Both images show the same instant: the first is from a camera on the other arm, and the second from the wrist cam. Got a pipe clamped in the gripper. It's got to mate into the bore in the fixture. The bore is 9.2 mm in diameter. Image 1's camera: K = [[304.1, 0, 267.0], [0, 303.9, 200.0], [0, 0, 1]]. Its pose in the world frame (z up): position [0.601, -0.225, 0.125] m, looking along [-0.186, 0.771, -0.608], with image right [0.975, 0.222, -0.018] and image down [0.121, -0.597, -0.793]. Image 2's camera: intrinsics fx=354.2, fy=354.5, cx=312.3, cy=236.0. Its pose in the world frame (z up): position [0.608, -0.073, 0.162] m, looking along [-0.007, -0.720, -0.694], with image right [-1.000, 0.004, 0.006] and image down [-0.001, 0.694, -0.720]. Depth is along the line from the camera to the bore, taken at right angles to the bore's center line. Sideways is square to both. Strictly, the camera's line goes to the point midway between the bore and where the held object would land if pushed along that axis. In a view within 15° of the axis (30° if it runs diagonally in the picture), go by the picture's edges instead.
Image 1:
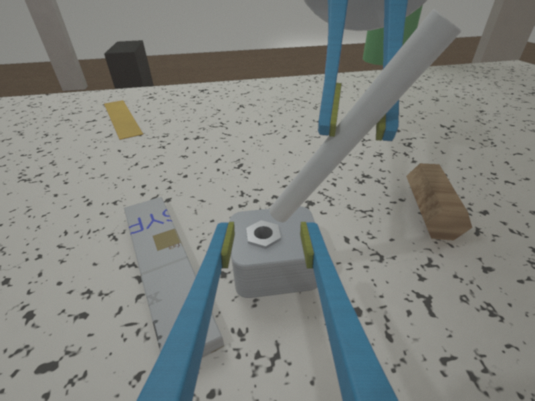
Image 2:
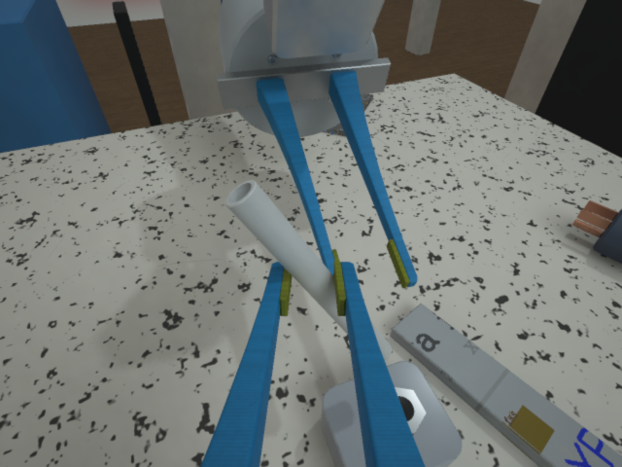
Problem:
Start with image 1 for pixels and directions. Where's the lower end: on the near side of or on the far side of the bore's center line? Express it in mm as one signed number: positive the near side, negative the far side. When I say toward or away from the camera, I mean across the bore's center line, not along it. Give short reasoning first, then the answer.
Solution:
Image 1: lower end at [278, 213], bore at [263, 232]
Image 2: lower end at [380, 351], bore at [401, 408]
Let g be the gap along the axis, d the offset away from image 1's camera, and s the offset to the right in image 1
s ≈ 6.8 mm
In image 1 it looks 7.2 mm out along the axis: 0.73 g + 0.69 d - 0.02 s = 7.2
In image 2 it looks 12.4 mm out along the axis: 0.4 g - 0.62 d - 0.67 s = 12.4
Solving: g = 22.3 mm, d = -13.0 mm
Answer: +13.0
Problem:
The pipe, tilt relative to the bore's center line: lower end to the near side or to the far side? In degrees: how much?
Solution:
9 deg to the far side
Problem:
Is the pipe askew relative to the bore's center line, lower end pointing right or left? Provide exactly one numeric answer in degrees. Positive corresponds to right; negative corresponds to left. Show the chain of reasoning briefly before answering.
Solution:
Lower end at [278, 213]
50 mm back along its center line: [365, 114]
If it were straight, that would be at [279, 83]
The difference has a component of 84.5 px right
At about 3.43 px/mm, that's 84.5 / 3.43 = 24.6 mm
Its top leans asin(24.6 / 50) = 29° that way, so its lower end points left
Answer: -29
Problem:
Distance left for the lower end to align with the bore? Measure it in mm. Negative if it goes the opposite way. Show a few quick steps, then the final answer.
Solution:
Lower end at [278, 213], bore at [263, 232]
Gap along the axis ≈ 22.3 mm
Pushed straight in, it lands at [278, 252]
Its miss has a component of 14.9 px right
Scale that way ≈ 2.19 px/mm
Offset = 14.9 / 2.19 = 6.8 mm
Answer: +6.8
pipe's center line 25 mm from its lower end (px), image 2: [347, 314]
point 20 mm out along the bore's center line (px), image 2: [412, 385]
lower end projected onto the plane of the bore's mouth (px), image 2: [372, 379]
